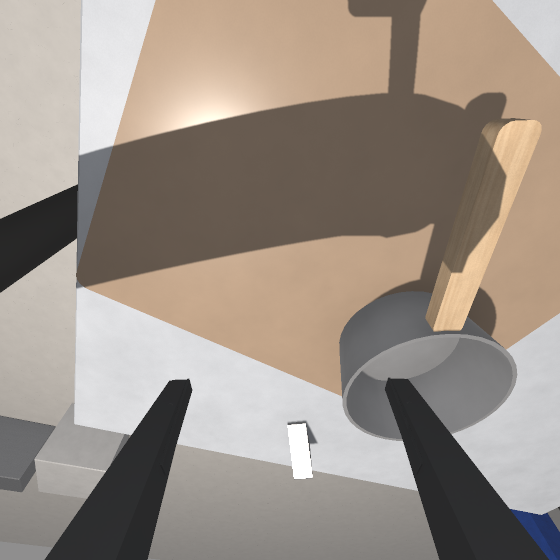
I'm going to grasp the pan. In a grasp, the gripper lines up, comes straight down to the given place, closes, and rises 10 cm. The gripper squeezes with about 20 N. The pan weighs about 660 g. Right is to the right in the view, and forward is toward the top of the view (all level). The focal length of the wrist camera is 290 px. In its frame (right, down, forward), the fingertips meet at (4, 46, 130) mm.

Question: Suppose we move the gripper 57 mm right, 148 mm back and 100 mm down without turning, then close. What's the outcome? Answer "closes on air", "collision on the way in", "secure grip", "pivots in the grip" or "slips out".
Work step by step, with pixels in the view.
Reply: Open fingertips: (297, 396) and (383, 395)
Their height above the table: 46 mm
Way in: clear.
The fingers overlap it by 23 mm from their tips.
Width at the pads: 9 mm
Once gripped, the pads press on it about 20° from head-on.
Weight: about 660 g
Center of mass: (410, 353), 74 mm horizontally from the middle of where it's gripped
That's more twist than the pads can resist.
Answer: pivots in the grip

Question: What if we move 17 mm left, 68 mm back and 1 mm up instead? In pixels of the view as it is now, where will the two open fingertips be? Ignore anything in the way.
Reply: (180, 462) and (333, 461)

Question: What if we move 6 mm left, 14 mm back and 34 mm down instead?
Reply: (200, 349) and (352, 348)

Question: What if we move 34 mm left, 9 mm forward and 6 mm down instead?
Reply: (114, 359) and (308, 358)

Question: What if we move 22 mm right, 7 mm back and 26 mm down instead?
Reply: (246, 351) and (409, 350)

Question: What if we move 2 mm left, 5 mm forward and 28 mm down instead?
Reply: (198, 332) and (366, 331)

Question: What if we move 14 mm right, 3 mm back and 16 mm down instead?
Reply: (229, 362) and (403, 361)

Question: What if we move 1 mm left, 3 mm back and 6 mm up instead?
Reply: (185, 400) and (386, 399)

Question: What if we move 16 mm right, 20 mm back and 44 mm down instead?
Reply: (241, 344) and (383, 343)
